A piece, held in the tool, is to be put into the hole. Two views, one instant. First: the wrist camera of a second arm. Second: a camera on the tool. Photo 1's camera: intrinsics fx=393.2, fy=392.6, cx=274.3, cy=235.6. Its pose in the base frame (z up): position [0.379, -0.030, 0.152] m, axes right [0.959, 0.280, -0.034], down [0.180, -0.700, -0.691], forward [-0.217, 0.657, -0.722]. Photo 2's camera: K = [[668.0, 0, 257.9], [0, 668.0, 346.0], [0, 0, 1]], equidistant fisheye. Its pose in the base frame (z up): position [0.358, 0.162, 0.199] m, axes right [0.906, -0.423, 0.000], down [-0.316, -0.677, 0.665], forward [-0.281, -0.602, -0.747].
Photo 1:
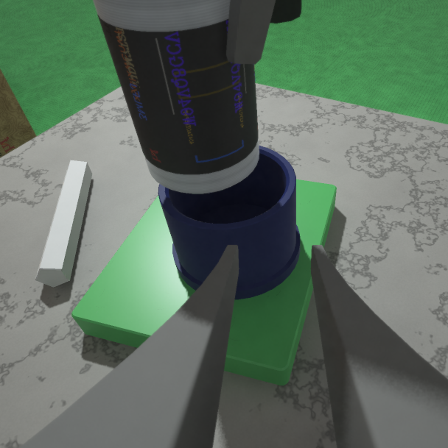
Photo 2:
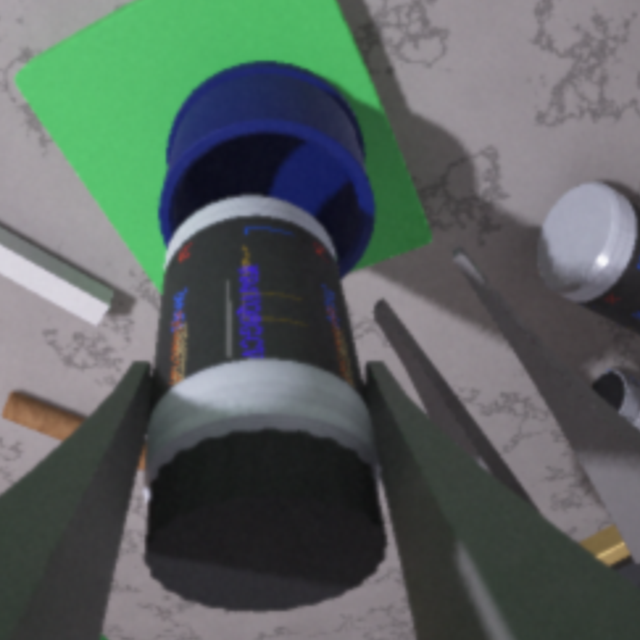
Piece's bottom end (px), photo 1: (204, 160)
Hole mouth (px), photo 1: (227, 180)
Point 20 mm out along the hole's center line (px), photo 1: (220, 136)
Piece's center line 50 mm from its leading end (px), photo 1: (177, 16)
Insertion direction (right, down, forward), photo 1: [0.03, 0.69, 0.72]
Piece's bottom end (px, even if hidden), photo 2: (250, 265)
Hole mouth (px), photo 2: (267, 220)
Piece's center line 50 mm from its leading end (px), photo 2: (258, 423)
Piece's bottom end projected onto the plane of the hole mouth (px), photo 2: (250, 240)
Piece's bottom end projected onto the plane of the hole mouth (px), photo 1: (209, 183)
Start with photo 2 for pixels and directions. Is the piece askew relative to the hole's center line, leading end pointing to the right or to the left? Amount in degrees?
Left, 2 degrees
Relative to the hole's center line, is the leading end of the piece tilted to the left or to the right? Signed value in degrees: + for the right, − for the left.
-2
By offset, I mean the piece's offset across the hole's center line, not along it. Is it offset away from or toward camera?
Away
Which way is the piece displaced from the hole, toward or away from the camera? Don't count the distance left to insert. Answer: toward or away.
away
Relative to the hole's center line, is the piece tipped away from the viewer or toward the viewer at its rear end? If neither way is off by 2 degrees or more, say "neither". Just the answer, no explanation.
neither
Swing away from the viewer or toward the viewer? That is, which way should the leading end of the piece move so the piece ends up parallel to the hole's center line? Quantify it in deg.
Away, 1 degree
